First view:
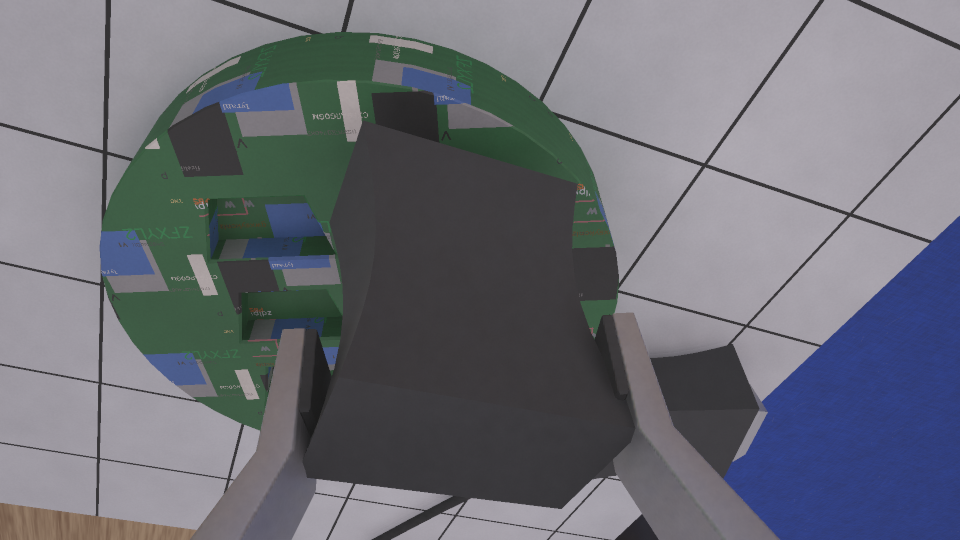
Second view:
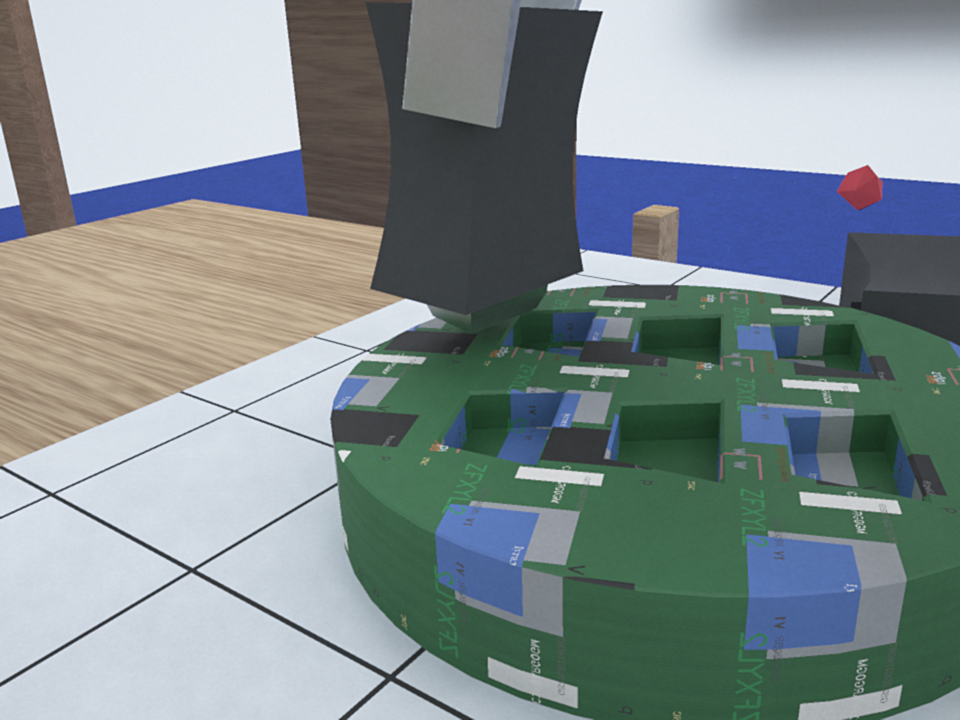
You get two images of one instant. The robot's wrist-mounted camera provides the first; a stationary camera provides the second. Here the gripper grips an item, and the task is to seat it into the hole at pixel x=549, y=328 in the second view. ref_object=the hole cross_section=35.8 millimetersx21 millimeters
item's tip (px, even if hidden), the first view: [450, 178]
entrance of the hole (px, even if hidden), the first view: [469, 222]
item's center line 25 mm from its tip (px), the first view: [454, 247]
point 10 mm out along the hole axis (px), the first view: [470, 245]
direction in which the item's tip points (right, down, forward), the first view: [-0.07, -0.71, 0.70]
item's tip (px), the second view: [480, 313]
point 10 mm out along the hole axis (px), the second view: [549, 293]
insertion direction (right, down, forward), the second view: [0.04, 0.93, 0.38]
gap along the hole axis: 4.8 mm
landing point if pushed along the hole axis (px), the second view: [481, 330]
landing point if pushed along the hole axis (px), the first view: [450, 168]
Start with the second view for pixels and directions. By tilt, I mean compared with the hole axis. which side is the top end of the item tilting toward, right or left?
right
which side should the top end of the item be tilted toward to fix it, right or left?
left
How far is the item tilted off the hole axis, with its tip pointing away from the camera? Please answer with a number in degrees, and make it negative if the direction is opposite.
-1
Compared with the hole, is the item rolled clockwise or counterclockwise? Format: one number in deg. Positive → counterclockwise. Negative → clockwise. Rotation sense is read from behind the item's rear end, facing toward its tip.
-23
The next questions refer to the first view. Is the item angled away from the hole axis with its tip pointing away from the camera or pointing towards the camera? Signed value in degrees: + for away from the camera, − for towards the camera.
-3
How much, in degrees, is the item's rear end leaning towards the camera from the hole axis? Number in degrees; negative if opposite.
-3
